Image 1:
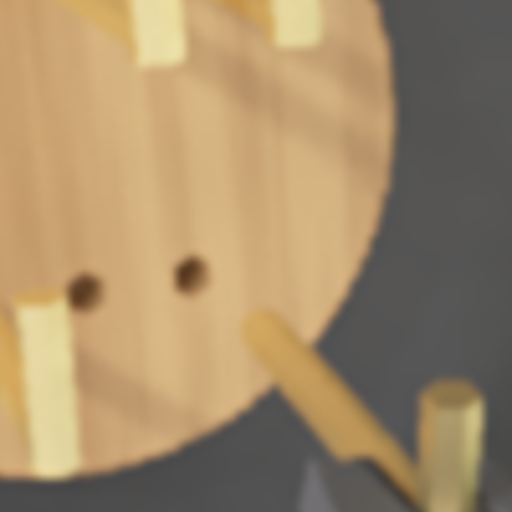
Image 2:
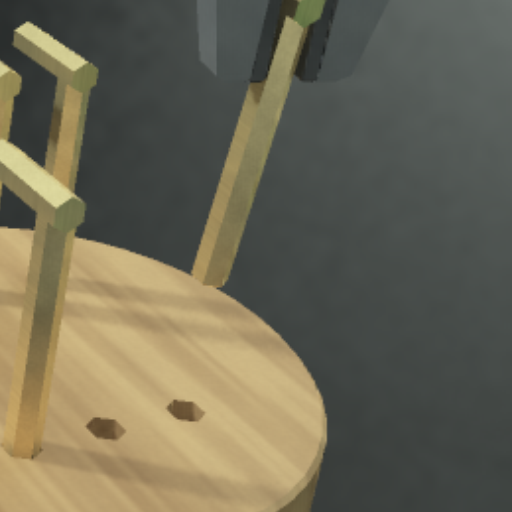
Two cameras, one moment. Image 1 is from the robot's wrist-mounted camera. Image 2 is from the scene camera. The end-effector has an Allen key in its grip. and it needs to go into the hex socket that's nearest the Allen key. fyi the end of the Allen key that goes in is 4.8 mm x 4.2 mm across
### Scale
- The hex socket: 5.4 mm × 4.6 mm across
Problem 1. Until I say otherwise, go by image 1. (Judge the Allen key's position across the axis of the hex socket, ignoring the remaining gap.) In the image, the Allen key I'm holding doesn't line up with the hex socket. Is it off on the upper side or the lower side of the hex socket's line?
upper

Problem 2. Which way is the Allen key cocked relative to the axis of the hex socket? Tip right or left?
Left

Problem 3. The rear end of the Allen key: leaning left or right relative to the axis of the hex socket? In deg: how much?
Right, 3°

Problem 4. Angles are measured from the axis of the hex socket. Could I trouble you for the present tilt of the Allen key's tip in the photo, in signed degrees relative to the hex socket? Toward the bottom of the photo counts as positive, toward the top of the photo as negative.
-5°
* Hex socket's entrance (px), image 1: [192, 276]
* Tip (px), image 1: [258, 325]
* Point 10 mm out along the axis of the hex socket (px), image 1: [222, 306]
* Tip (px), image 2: [208, 278]
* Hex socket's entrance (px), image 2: [185, 410]
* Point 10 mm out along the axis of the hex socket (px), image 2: [198, 346]
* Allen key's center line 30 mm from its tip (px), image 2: [273, 74]
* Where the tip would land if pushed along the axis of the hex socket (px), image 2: [184, 404]
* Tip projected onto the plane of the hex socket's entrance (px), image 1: [197, 264]
